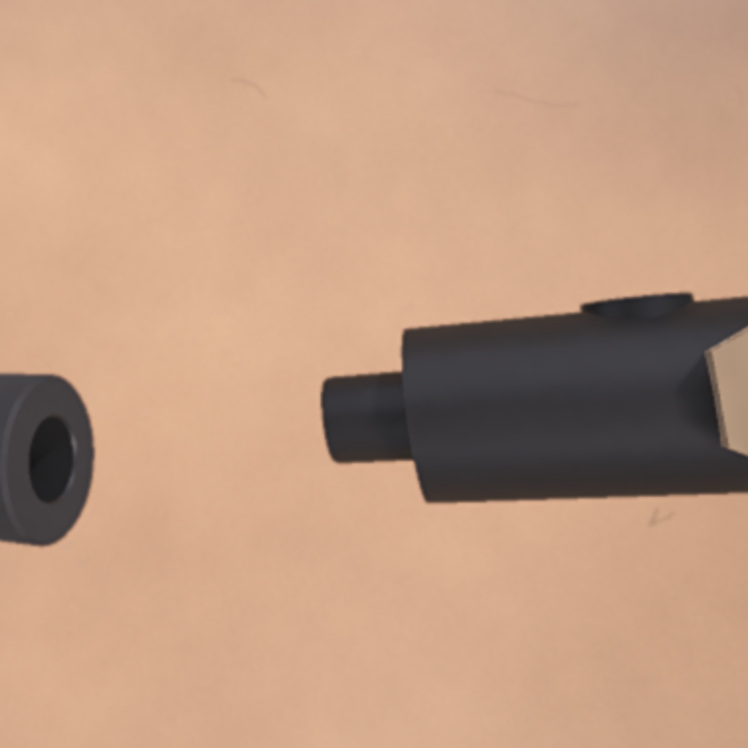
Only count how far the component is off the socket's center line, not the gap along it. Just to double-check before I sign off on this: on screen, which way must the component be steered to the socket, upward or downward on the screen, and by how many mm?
Downward, 4.4 mm

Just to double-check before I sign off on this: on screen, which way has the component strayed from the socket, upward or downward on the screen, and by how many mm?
Upward, 4.4 mm

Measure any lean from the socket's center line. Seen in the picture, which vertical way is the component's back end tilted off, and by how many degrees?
Up, 6°

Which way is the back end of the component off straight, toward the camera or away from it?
Away from the camera, by 7°.

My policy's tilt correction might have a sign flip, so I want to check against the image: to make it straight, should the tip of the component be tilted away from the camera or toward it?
The tip should be tilted away from the camera.

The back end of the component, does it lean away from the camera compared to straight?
Yes
